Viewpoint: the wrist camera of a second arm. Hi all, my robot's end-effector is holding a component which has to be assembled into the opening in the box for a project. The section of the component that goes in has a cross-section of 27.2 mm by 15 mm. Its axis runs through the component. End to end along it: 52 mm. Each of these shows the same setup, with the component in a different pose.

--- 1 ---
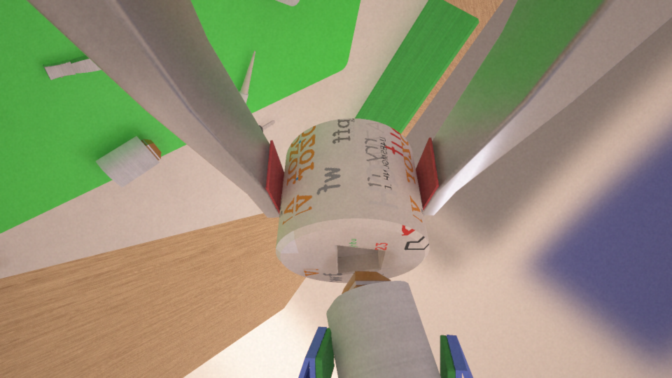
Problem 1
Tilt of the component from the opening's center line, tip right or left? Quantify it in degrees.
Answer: 12° left

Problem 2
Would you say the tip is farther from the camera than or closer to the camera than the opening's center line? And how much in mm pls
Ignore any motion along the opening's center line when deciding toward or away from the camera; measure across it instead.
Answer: 6.4 mm closer

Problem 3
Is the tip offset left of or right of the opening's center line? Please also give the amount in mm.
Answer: 0.2 mm right

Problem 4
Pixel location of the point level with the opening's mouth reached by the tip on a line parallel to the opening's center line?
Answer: (359, 255)

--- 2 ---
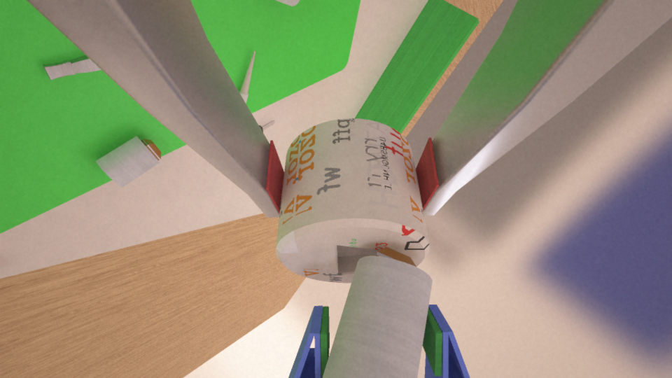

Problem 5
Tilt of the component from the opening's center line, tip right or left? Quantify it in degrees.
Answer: 18° right

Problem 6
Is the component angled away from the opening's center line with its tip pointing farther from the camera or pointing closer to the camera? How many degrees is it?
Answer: 3° farther

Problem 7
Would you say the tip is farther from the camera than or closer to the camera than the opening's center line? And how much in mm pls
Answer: 4.4 mm closer

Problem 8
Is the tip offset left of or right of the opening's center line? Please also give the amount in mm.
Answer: 14.8 mm right

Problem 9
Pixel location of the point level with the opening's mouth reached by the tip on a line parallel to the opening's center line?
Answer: (396, 255)

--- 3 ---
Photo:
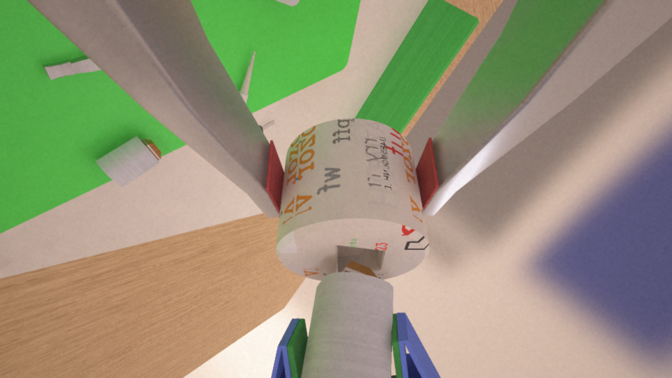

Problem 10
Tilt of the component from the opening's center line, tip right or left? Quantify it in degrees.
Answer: 8° right

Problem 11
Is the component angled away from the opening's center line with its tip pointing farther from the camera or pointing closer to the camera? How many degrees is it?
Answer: 2° farther

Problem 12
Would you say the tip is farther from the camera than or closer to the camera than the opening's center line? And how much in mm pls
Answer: 3.0 mm farther

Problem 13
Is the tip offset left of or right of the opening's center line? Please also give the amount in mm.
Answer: 1.9 mm left

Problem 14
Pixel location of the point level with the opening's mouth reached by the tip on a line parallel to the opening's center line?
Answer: (354, 264)

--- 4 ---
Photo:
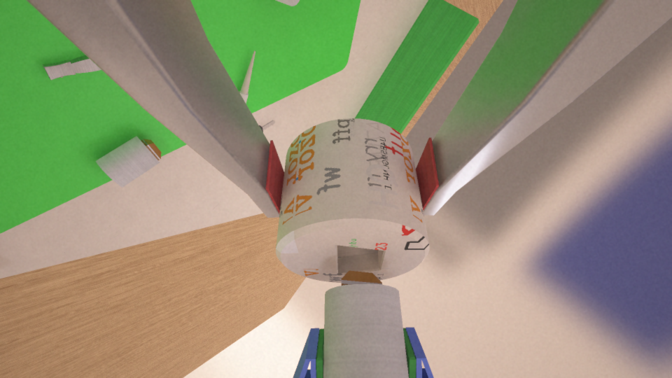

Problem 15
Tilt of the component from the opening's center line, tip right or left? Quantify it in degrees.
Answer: 0°

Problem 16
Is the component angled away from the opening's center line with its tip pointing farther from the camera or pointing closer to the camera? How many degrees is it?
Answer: 0°

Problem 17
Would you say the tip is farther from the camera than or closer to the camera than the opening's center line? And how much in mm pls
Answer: 0.0 mm

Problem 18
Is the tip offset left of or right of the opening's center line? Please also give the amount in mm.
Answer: 0.0 mm

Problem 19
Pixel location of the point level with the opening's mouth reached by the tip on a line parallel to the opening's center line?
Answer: (359, 261)

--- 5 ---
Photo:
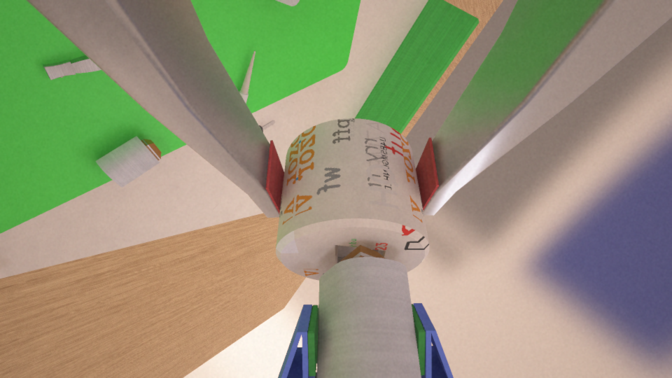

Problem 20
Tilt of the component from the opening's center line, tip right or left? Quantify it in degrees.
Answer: 0°

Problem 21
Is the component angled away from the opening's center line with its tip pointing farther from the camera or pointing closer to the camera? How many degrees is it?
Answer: 0°

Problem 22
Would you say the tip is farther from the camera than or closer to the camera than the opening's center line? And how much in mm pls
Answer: 7.3 mm closer

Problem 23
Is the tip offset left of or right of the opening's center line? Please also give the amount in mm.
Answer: 0.5 mm right

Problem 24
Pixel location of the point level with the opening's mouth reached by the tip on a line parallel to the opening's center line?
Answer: (360, 254)

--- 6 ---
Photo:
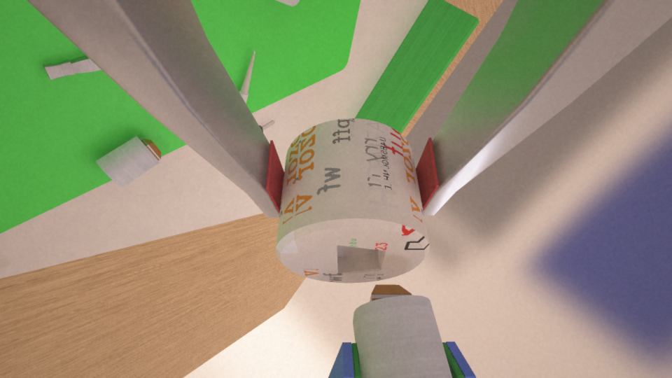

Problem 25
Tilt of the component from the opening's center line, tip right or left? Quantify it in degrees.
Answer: 6° left

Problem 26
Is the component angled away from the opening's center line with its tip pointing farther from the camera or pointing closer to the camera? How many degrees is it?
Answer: 3° farther

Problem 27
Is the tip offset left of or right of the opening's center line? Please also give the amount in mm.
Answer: 9.5 mm right

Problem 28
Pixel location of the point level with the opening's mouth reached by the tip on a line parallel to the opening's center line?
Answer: (382, 260)
